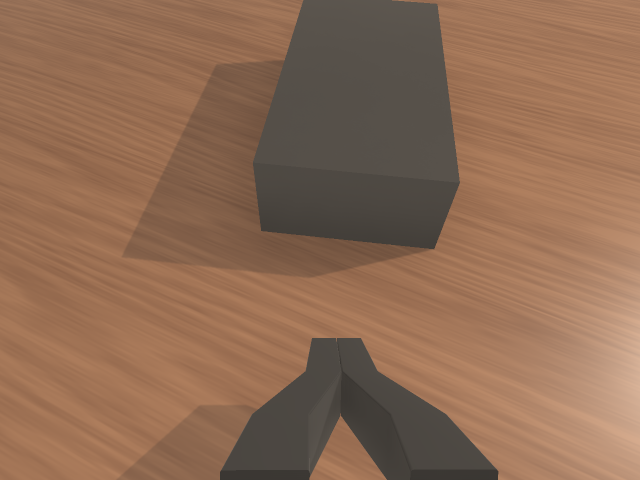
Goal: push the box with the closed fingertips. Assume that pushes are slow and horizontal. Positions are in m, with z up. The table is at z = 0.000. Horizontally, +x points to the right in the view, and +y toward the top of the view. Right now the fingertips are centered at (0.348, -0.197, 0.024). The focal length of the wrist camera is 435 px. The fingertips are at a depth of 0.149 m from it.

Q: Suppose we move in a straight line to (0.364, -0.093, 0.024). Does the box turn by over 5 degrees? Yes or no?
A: No

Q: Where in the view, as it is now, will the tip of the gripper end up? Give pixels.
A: (364, 156)
